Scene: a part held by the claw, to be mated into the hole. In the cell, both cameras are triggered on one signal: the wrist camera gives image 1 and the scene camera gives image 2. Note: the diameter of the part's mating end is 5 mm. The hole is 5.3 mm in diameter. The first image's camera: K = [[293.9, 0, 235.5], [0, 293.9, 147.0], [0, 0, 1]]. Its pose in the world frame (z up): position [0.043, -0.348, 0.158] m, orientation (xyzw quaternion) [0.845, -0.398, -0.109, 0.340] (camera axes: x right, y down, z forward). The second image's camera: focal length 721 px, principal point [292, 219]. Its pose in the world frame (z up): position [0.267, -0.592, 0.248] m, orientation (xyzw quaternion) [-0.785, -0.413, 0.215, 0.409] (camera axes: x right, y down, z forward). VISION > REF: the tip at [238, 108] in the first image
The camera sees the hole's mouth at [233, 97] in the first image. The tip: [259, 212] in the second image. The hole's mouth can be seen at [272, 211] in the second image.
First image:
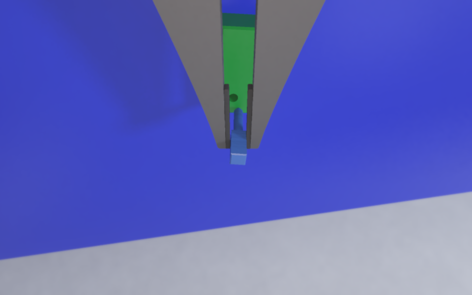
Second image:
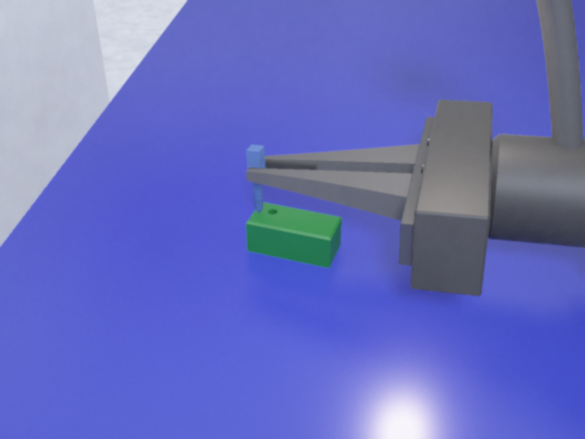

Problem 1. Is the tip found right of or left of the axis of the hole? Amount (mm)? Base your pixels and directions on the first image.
Right, 1.9 mm

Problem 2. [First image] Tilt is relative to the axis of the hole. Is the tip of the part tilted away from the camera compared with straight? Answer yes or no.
no

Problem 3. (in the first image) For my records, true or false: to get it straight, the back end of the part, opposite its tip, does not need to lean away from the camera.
True

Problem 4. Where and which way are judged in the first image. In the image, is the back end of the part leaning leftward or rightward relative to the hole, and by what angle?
Leftward, 5.9°

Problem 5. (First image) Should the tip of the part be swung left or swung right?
It should be swung left.

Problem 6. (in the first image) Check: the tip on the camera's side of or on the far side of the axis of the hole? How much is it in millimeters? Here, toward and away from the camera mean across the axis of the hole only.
Far side, 7.3 mm

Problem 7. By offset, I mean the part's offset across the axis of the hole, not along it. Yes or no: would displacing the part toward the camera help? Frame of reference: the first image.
Yes
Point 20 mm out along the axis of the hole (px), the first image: [236, 119]
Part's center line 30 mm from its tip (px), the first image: [238, 146]
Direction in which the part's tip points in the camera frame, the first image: [0.01, -0.71, 0.71]
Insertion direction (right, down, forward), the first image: [-0.09, -0.66, 0.74]
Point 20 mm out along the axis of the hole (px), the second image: [272, 181]
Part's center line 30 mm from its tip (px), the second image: [256, 163]
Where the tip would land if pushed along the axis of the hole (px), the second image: [259, 212]
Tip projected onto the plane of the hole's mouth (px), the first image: [238, 108]
